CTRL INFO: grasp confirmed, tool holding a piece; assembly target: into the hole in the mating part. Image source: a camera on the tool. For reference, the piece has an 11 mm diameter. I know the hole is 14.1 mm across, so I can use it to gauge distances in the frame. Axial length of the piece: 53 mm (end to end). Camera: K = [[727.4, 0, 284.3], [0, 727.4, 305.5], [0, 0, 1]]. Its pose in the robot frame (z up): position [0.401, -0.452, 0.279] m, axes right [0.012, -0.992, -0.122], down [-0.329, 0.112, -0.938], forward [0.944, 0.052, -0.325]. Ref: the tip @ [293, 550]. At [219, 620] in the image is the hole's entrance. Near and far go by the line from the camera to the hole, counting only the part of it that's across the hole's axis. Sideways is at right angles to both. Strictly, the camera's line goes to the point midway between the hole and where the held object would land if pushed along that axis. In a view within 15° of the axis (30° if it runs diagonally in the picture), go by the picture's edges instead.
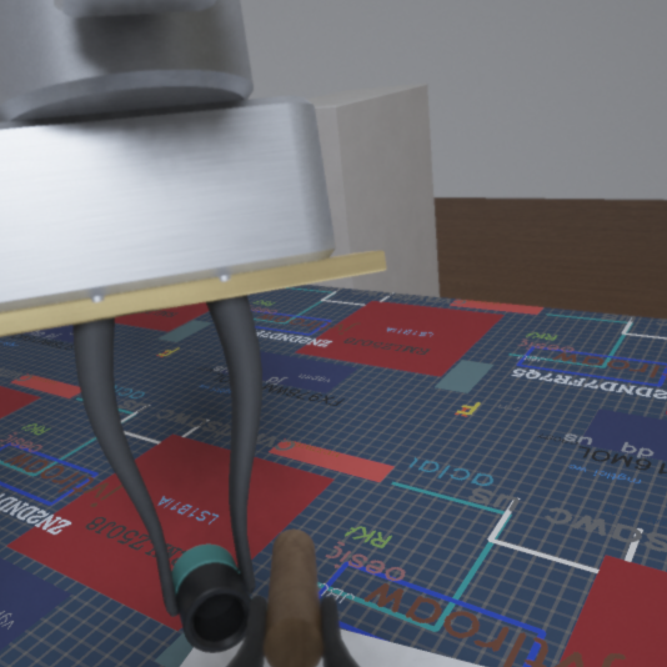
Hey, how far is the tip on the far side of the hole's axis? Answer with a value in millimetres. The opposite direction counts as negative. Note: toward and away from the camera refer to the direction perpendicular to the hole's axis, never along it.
-15.8

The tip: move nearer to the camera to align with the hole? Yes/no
No

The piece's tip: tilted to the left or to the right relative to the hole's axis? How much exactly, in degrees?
Right, 12°

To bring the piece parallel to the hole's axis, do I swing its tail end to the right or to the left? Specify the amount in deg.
Right, 12°

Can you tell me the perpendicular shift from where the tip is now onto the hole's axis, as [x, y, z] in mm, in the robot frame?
[-8.3, 19.3, -20.7]

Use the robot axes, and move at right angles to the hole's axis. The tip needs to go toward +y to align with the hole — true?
Yes

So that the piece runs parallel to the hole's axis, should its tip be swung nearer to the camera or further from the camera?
Nearer

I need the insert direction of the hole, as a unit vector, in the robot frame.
[0.94, 0.32, -0.08]

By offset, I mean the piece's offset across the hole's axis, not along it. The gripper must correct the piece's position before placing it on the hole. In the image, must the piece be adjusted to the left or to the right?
To the left

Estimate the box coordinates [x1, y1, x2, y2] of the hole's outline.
[194, 597, 245, 644]

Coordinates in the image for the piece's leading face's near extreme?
[286, 530]

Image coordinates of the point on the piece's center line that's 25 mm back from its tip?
[293, 588]

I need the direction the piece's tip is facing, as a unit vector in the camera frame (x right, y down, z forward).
[0.01, 0.00, 1.00]

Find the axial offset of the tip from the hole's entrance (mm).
10.4 mm

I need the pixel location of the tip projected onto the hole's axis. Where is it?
[228, 645]

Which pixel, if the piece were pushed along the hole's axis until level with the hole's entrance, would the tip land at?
[282, 530]
